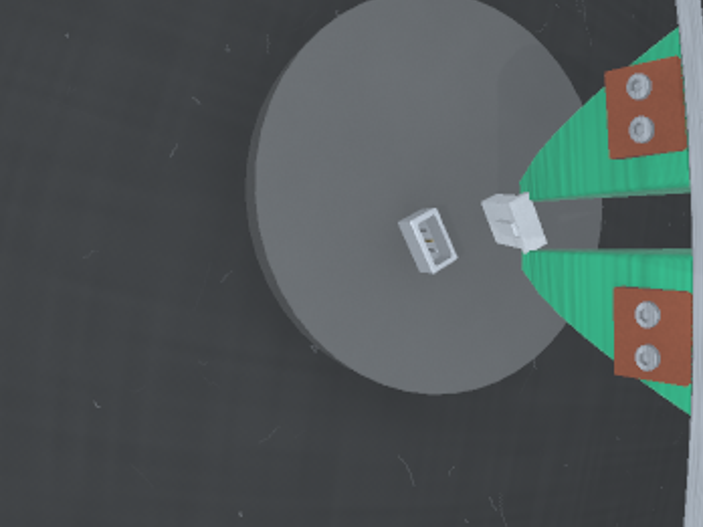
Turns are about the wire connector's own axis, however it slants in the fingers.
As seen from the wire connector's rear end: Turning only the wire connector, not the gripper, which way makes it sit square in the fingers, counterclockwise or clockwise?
clockwise
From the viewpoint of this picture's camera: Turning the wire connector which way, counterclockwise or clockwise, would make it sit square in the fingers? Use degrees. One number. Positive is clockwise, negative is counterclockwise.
+24
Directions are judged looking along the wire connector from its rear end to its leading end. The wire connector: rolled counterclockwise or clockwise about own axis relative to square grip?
counterclockwise
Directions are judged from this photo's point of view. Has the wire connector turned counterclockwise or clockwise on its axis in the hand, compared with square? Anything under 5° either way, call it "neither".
counterclockwise
